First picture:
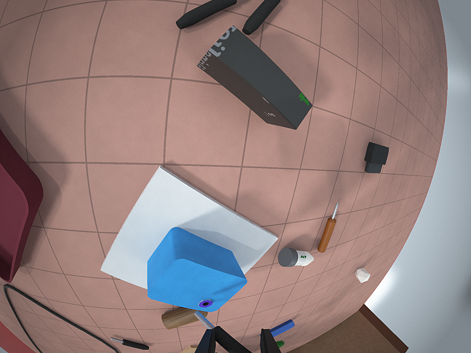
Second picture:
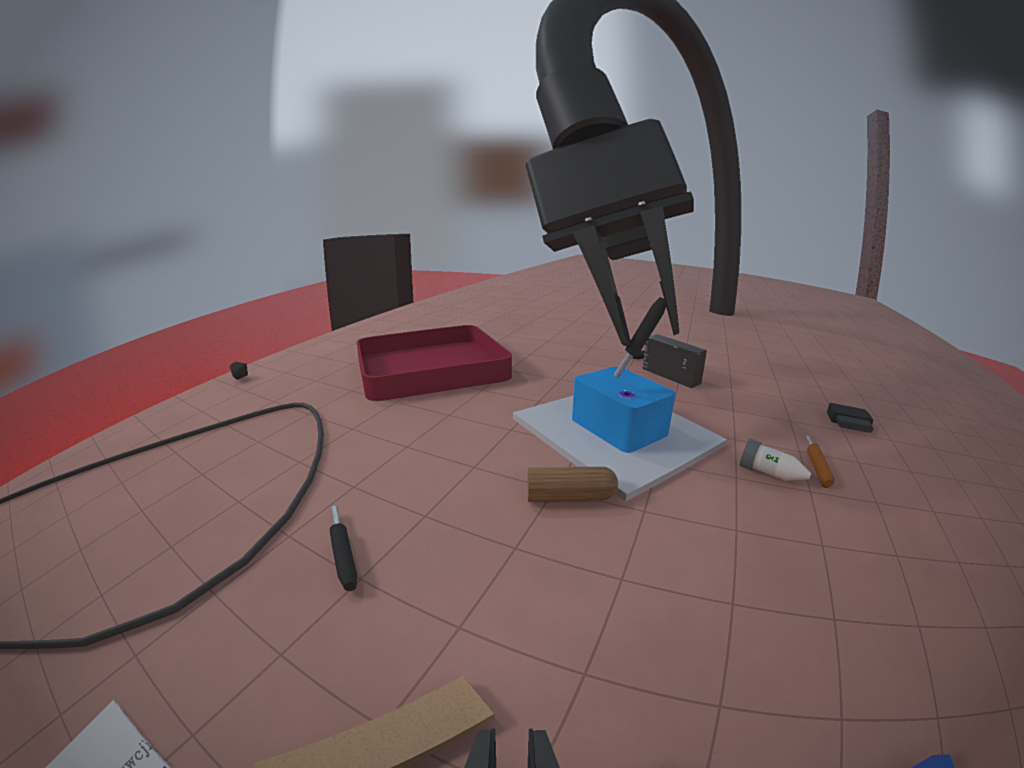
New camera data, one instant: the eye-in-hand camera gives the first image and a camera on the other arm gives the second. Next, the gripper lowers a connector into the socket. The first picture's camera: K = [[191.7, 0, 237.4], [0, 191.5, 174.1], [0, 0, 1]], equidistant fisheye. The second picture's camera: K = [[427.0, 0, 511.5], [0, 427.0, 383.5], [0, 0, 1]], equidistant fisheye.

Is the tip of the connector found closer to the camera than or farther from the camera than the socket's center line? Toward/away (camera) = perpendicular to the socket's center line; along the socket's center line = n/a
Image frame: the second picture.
farther

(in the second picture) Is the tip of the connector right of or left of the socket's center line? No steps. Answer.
left

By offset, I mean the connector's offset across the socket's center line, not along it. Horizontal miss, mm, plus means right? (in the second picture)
-7.9 mm

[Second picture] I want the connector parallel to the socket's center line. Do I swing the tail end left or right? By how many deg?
left, 25°
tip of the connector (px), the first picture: (196, 312)
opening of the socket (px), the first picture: (205, 303)
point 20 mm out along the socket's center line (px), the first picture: (213, 327)
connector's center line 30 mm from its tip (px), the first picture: (228, 342)
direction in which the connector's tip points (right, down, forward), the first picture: [-0.72, -0.25, 0.65]
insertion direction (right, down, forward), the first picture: [-0.35, -0.34, 0.88]
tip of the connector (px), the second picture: (616, 376)
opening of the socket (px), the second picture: (627, 394)
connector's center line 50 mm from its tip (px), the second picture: (658, 307)
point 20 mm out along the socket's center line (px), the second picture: (630, 363)
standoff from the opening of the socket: 8.4 mm
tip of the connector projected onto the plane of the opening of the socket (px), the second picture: (614, 389)
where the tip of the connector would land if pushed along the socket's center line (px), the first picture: (193, 302)
